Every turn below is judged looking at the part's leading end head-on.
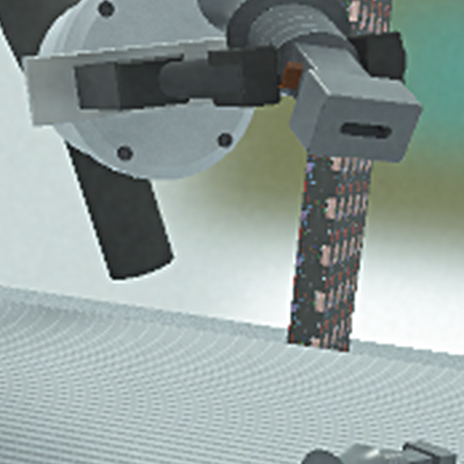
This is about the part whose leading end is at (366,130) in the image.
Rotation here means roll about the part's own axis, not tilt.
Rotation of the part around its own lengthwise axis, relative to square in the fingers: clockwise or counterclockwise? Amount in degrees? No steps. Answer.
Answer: Clockwise, 12.8 degrees
